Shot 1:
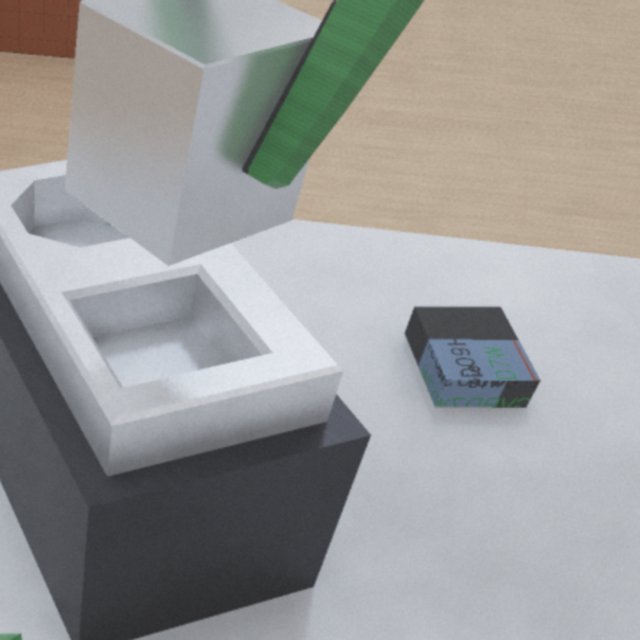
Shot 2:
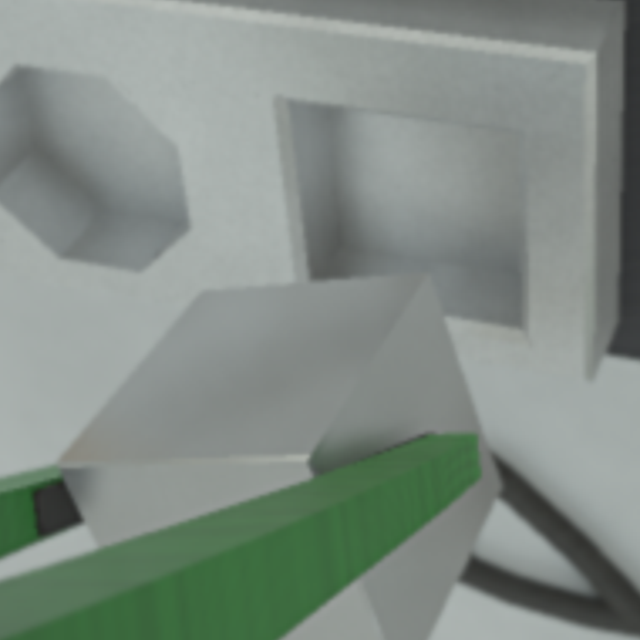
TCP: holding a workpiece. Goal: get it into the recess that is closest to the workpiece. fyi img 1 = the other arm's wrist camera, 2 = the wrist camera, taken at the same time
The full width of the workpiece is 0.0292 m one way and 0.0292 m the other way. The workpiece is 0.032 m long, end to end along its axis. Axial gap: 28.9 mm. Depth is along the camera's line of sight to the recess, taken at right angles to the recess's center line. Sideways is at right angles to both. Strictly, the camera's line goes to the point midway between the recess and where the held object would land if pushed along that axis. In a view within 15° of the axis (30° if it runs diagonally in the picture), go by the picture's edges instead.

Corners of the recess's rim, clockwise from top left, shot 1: [69, 294], [198, 268], [264, 350], [124, 382]
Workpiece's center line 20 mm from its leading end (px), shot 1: [196, 95]
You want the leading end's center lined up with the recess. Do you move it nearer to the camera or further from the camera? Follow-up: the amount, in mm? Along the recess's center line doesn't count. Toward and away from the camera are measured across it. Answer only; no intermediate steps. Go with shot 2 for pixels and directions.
0 mm
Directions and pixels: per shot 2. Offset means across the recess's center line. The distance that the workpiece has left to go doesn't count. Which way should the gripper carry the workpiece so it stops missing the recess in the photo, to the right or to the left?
It should carry it to the left.
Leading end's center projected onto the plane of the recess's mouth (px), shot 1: [159, 336]
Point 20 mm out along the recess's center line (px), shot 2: [346, 316]
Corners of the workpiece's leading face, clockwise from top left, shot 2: [207, 291], [428, 273], [499, 482], [287, 486]
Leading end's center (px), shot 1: [176, 207]
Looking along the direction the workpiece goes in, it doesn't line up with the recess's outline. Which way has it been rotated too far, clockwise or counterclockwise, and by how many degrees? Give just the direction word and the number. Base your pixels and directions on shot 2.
counterclockwise 16
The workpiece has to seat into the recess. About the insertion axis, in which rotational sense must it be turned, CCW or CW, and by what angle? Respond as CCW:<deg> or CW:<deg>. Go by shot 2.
CW:16
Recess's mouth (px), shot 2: [404, 223]
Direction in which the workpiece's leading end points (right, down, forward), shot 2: [0.32, -0.51, 0.80]
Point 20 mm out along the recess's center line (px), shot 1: [174, 235]
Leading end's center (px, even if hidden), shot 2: [353, 387]
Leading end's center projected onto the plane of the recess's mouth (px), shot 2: [436, 246]
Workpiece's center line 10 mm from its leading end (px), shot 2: [318, 440]
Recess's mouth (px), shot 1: [163, 321]
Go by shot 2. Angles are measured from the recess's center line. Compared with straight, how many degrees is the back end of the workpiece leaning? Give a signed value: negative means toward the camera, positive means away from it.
-3°
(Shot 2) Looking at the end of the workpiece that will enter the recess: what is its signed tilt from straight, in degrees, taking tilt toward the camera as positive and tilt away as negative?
-3°
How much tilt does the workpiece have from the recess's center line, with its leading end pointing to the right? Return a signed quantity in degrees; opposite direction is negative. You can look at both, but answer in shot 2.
2
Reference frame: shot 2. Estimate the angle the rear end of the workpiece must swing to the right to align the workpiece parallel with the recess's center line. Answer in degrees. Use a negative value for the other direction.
2
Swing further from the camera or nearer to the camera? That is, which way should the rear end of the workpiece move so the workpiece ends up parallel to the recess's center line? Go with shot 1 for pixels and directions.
Nearer
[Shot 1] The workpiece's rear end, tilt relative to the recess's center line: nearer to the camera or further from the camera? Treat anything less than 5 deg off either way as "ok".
ok
